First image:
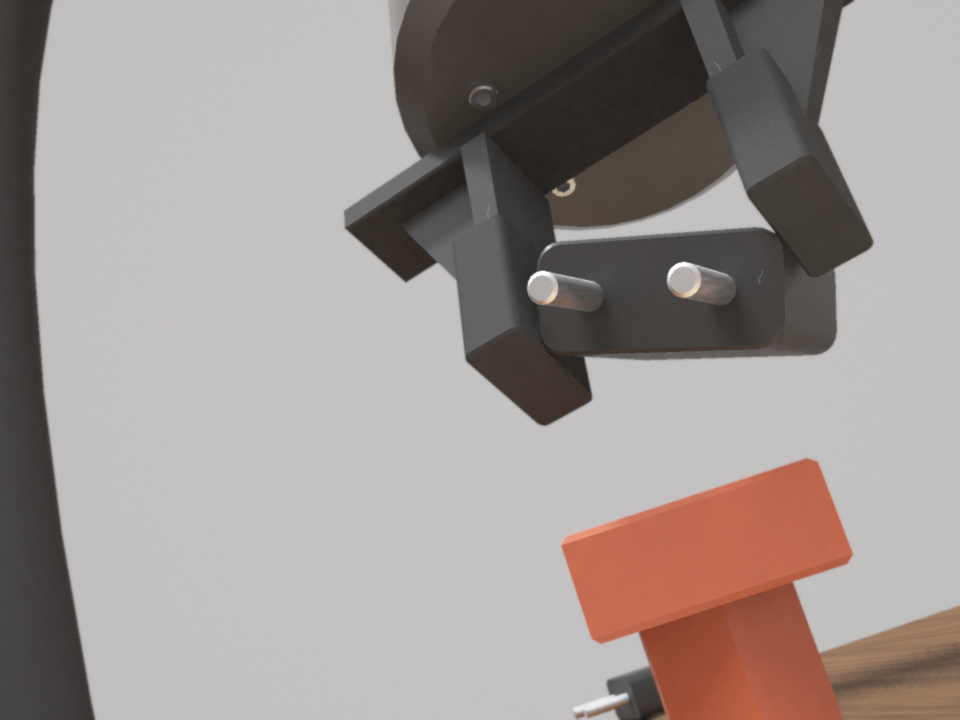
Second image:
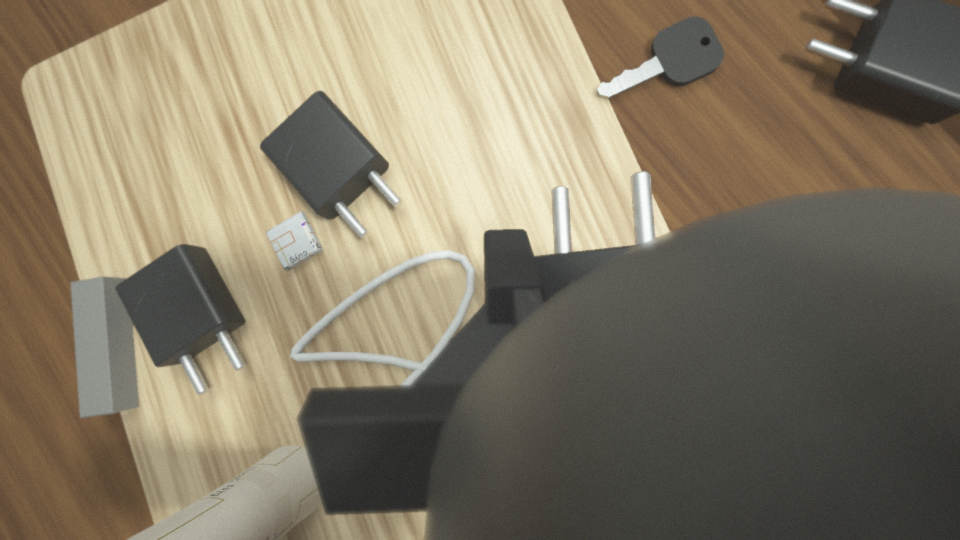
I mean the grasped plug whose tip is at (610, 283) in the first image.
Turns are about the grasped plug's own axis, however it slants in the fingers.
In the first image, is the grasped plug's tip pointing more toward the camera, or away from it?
toward
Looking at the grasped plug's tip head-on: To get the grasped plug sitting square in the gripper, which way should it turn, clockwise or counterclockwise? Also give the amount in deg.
counterclockwise, 26°
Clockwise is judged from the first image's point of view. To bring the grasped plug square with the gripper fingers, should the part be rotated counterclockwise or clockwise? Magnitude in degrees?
counterclockwise, 26°
